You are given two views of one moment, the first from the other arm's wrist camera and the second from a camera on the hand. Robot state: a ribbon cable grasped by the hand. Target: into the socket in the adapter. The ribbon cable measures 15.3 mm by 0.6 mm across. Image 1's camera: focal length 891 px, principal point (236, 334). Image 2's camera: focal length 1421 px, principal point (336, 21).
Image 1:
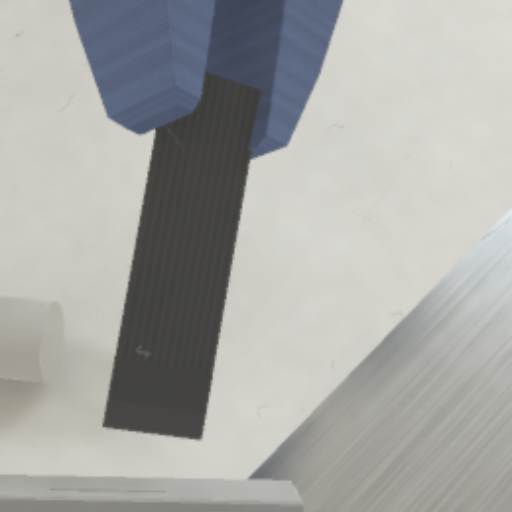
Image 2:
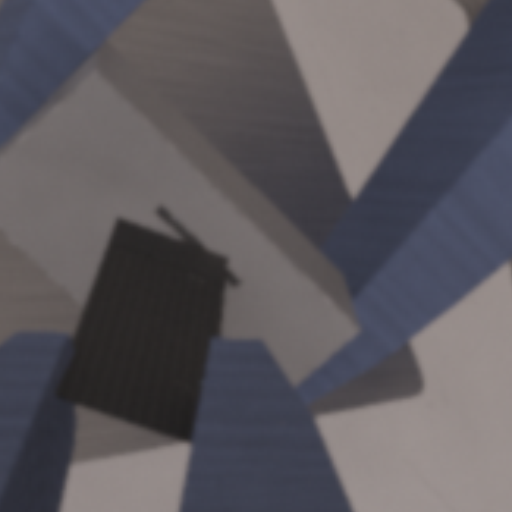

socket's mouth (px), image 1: (108, 490)
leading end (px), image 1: (153, 433)
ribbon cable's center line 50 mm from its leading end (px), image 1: (212, 96)
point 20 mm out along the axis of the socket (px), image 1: (111, 352)
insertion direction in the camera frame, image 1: [-0.02, 1.00, -0.04]
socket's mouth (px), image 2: (198, 247)
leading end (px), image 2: (172, 239)
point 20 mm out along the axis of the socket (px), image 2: (206, 317)
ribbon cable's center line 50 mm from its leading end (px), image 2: (134, 406)
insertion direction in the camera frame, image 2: [-0.14, -0.27, 0.95]
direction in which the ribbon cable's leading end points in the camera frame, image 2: [-0.04, -0.17, 0.99]
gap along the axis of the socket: 0.84 cm
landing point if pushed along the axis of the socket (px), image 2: (170, 213)
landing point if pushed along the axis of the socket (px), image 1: (151, 492)
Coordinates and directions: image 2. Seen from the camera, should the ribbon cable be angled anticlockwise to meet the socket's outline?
No
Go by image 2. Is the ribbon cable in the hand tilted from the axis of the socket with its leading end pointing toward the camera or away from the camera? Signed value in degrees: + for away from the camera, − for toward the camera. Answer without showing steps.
7
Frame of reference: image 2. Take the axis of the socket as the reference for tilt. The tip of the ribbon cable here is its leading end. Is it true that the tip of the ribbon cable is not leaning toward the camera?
Yes
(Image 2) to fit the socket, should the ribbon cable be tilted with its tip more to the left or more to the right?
left
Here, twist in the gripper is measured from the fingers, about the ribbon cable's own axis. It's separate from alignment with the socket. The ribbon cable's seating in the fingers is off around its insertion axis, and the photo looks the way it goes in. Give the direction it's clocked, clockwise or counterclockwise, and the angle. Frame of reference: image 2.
clockwise, 20°
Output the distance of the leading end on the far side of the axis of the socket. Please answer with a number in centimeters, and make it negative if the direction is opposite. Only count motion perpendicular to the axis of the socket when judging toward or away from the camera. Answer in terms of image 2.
-0.55
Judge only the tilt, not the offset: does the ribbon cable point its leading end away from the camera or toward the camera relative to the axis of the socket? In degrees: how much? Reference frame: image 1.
away, 1°
